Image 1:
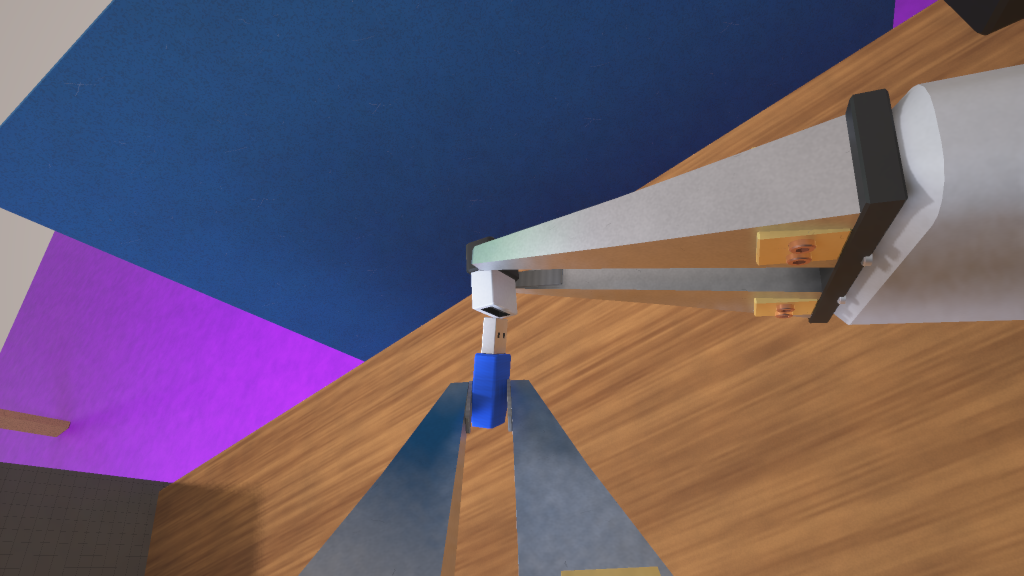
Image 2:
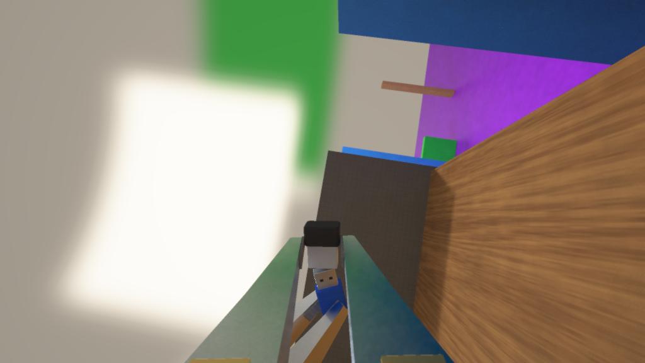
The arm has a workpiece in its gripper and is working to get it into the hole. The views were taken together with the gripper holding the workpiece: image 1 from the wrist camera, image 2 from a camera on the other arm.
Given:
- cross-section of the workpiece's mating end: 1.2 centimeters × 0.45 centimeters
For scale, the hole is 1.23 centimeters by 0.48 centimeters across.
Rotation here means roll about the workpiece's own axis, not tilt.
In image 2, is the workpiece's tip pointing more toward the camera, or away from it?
Toward
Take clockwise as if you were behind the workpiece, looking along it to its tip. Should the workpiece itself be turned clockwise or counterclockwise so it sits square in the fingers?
Clockwise
